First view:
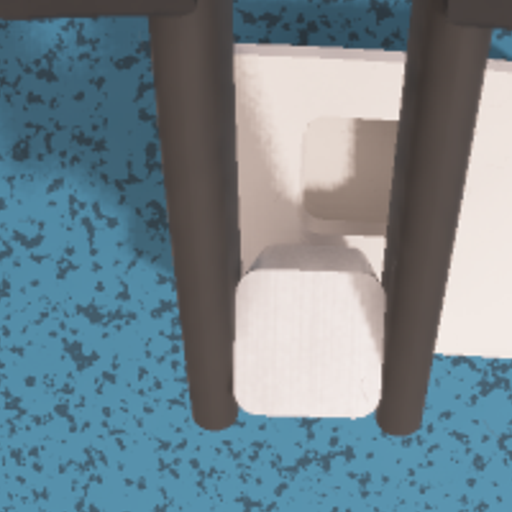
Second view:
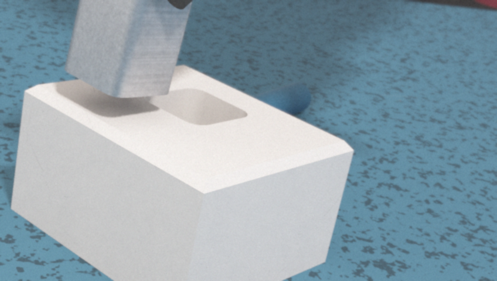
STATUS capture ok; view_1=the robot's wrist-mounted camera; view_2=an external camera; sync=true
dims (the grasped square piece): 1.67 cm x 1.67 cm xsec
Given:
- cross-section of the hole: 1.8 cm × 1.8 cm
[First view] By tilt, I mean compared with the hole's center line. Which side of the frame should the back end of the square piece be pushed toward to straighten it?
Left
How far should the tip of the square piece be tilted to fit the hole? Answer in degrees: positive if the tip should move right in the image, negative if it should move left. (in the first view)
+1.7°
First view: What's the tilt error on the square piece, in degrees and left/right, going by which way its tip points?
1.7° left
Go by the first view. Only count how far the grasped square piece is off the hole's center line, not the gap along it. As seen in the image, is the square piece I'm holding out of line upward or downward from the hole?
downward
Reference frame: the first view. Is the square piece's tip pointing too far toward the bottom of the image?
Yes
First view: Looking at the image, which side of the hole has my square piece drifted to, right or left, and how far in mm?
Left, 7 mm
